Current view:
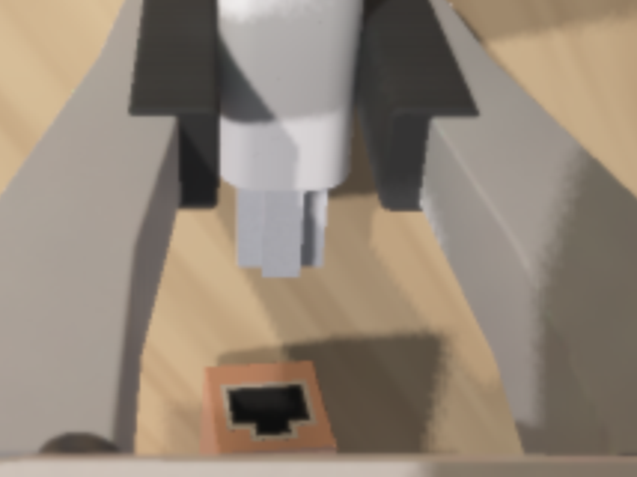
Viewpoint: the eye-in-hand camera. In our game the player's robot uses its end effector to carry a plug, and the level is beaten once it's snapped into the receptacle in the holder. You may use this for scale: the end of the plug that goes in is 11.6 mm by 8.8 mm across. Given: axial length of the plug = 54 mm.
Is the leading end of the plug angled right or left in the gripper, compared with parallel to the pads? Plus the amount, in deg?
0.0°
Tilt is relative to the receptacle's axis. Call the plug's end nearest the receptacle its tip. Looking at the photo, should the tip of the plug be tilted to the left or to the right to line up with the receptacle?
To the left.
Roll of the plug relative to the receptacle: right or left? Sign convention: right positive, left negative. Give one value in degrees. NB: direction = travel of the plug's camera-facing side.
-6.5
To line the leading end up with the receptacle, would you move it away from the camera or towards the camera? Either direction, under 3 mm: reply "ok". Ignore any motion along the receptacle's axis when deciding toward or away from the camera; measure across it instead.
ok
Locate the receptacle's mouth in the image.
[267, 404]
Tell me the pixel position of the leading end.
[278, 251]
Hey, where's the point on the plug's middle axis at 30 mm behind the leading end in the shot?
[286, 65]
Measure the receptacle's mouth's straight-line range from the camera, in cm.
16.2 cm
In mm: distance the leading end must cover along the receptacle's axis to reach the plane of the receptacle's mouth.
29 mm
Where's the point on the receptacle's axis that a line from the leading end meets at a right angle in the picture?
[282, 255]
